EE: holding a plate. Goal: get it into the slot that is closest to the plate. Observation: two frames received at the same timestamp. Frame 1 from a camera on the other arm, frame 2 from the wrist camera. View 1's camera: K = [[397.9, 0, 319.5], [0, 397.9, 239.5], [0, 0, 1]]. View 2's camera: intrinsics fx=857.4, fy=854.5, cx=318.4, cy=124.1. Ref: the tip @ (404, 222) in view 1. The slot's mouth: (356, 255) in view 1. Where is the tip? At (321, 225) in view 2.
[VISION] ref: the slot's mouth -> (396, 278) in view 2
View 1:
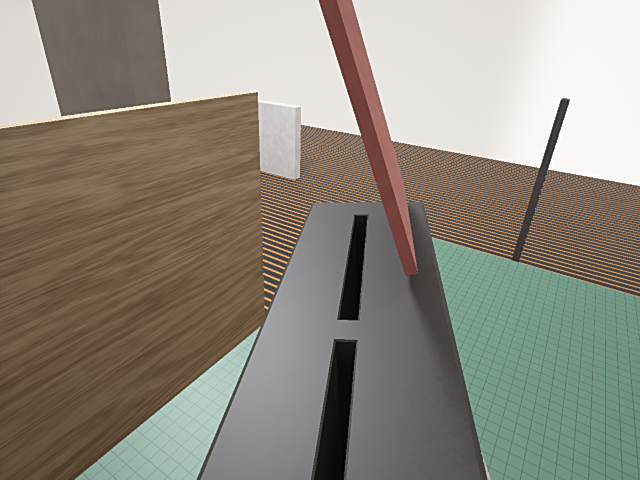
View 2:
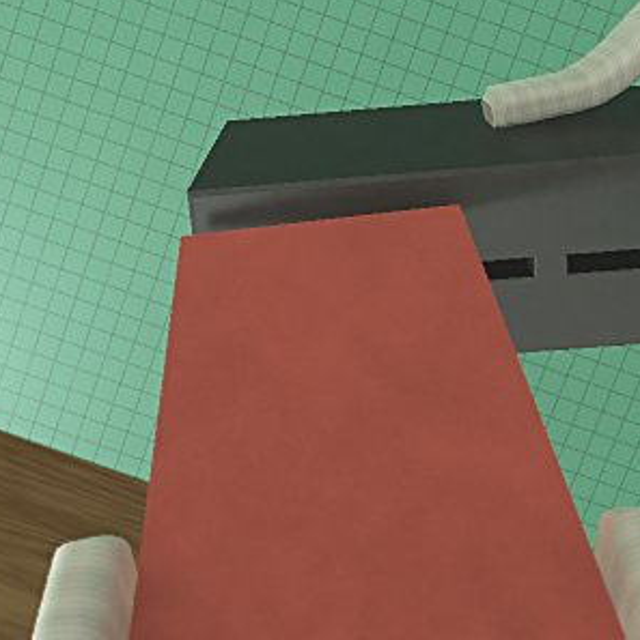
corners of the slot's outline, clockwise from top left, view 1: (355, 214), (367, 214), (358, 319), (338, 318)
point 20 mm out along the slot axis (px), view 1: (354, 176)
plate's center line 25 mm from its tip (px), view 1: (378, 132)
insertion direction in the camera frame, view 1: [0.06, 0.89, 0.45]
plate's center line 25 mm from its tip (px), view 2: (332, 323)
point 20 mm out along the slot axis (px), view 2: (406, 327)
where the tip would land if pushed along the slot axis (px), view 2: (321, 220)
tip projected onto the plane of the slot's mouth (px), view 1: (404, 233)

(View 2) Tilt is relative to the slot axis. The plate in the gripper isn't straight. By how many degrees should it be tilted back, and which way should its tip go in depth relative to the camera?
16°, tip away from the camera

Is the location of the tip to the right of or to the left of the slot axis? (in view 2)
left

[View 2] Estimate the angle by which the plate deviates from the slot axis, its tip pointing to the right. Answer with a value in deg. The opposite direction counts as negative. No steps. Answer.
-3

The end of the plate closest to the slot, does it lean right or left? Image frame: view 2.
It leans left.

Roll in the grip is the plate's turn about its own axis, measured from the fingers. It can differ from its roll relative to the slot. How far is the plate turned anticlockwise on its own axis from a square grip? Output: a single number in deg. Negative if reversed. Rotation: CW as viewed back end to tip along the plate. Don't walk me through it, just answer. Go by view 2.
+1

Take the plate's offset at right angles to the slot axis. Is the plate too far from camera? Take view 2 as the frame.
No

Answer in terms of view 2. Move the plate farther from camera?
Yes
